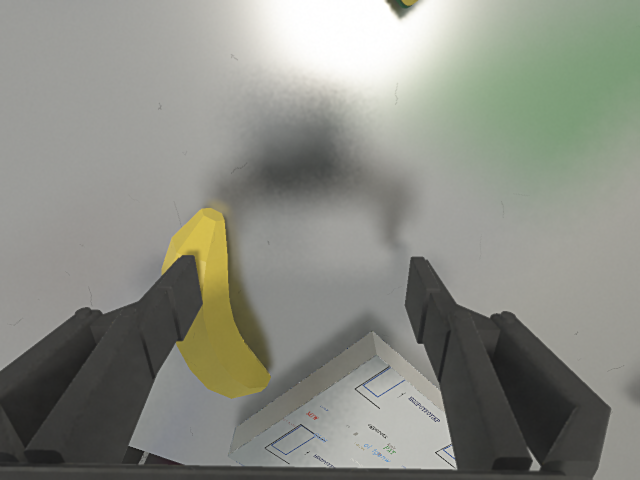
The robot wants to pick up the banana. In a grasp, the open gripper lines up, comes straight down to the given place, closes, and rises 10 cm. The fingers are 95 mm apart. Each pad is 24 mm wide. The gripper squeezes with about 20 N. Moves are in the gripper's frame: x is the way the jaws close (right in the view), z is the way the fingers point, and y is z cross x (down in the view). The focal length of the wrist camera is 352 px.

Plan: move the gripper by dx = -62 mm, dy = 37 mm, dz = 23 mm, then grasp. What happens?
It's held firmly, and lifts cleanly.
